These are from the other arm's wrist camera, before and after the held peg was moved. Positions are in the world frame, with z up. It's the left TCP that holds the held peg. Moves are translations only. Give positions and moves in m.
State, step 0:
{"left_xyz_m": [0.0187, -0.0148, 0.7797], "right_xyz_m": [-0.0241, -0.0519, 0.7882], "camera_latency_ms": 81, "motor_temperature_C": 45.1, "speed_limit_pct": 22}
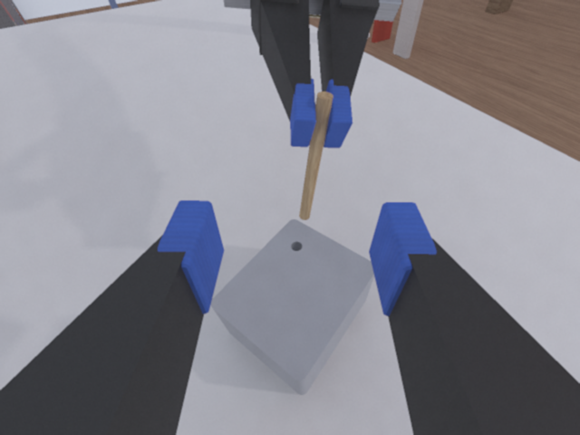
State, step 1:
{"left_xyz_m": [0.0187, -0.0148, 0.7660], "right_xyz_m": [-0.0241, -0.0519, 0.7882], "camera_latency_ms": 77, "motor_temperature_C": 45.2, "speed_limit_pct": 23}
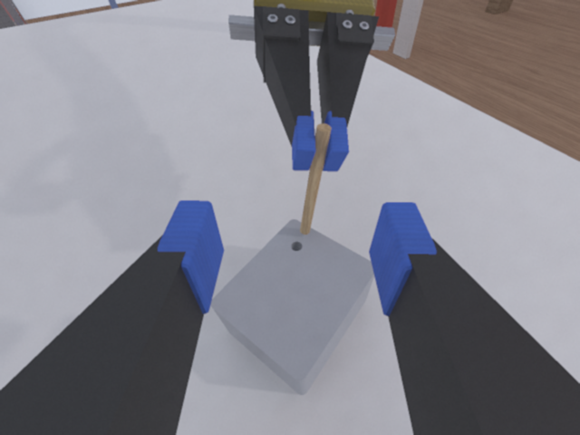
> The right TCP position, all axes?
[-0.0241, -0.0519, 0.7882]
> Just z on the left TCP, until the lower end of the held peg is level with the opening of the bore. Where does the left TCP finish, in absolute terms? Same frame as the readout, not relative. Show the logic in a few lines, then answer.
Now at [0.0187, -0.0148, 0.7660]
Move by [0.0000, 0.0000, -0.0028]
x: 0.0187 + 0.0000 = 0.0187
y: -0.0148 + 0.0000 = -0.0148
z: 0.7660 - 0.0028 = 0.7632
Answer: [0.0187, -0.0148, 0.7632]
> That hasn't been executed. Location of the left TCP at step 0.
[0.0187, -0.0148, 0.7797]
